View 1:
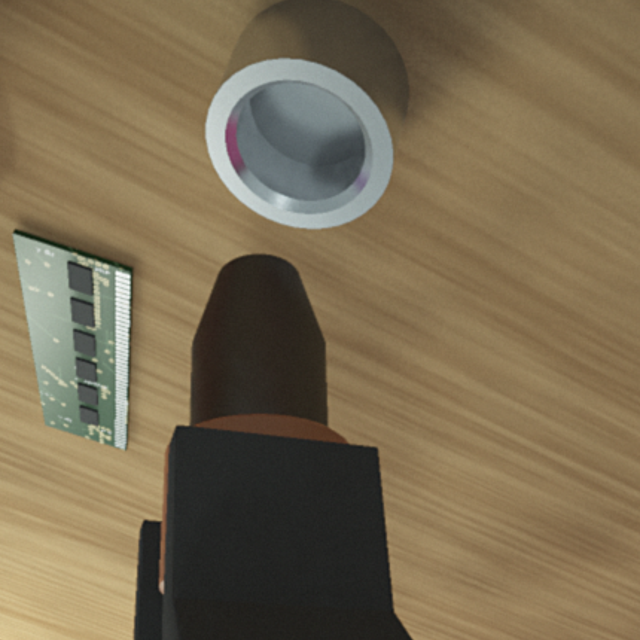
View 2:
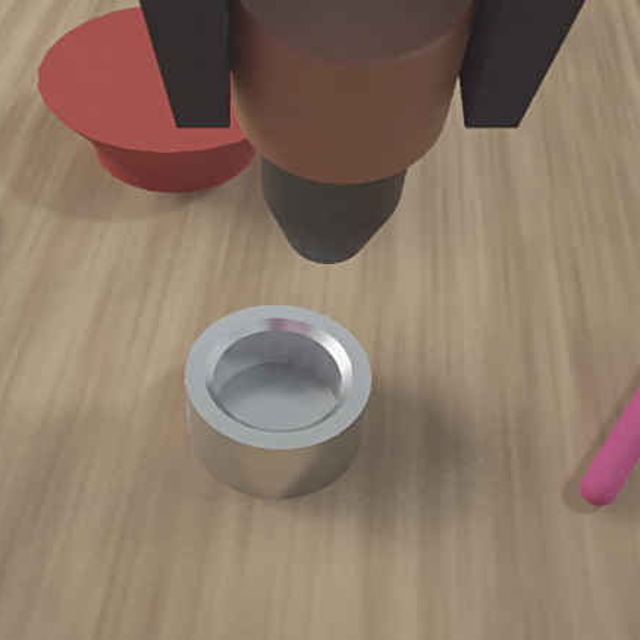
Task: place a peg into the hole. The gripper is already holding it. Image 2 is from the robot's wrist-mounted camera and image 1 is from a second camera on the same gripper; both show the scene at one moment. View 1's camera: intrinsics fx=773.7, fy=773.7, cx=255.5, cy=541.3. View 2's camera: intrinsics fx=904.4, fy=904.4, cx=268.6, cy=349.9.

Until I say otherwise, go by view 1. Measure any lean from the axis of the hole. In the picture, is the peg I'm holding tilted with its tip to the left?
Yes
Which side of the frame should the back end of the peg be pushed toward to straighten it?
Left
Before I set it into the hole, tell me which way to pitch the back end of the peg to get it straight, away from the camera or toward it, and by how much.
Toward the camera by 2.4°
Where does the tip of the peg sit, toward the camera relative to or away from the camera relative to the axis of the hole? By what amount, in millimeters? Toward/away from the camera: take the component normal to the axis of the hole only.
Toward, 5.9 mm
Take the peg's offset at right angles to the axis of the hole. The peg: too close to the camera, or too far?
Too close
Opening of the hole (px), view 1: (297, 152)
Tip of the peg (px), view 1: (258, 281)
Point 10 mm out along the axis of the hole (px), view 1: (284, 194)
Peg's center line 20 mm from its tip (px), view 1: (258, 401)
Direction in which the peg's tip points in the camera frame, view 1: [0.00, -0.95, 0.31]
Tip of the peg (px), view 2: (326, 228)
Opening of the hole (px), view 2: (278, 372)
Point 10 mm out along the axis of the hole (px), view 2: (280, 334)
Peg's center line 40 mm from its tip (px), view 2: (348, 24)
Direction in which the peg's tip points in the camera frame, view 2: [0.00, 0.43, 0.90]
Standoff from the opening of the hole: 34.1 mm
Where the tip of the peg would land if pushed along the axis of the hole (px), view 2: (311, 374)
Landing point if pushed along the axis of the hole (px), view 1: (310, 125)
